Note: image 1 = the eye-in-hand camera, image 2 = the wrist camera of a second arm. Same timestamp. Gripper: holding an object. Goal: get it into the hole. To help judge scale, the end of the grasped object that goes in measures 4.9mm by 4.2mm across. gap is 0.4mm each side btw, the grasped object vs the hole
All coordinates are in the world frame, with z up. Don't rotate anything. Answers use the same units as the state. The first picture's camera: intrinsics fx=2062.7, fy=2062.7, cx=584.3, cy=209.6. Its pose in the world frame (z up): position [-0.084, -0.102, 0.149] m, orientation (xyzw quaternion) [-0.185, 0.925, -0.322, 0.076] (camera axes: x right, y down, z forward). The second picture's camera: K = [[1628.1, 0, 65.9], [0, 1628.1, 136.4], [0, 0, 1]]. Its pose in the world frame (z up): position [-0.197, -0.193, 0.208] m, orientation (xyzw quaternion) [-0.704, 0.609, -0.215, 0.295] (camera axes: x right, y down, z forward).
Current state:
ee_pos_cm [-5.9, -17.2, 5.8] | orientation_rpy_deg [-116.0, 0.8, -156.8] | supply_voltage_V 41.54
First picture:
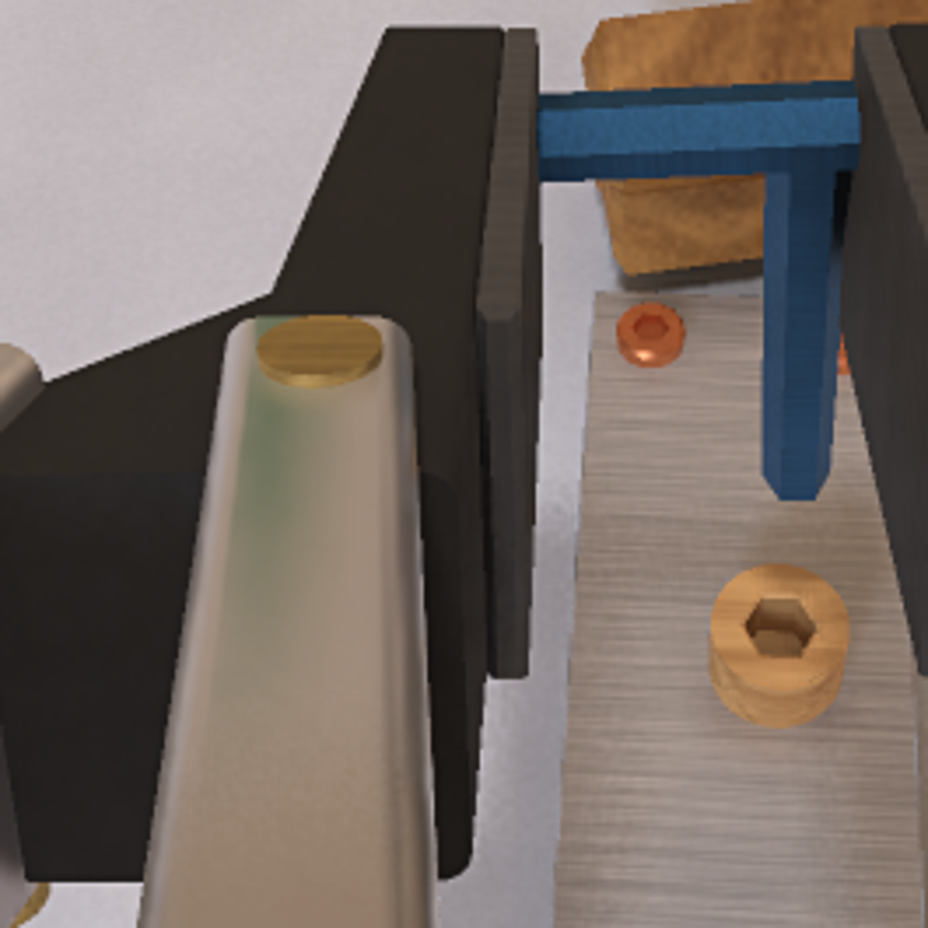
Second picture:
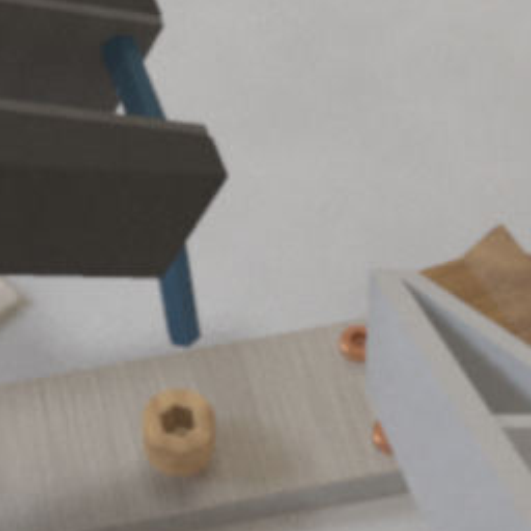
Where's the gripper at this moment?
[-5.9, -17.2, 5.8]

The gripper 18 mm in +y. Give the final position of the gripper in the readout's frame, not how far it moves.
[-5.9, -15.4, 5.8]

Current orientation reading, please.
[-116.0, 0.8, -156.8]

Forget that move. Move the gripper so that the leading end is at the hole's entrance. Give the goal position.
[-5.9, -17.1, 3.7]
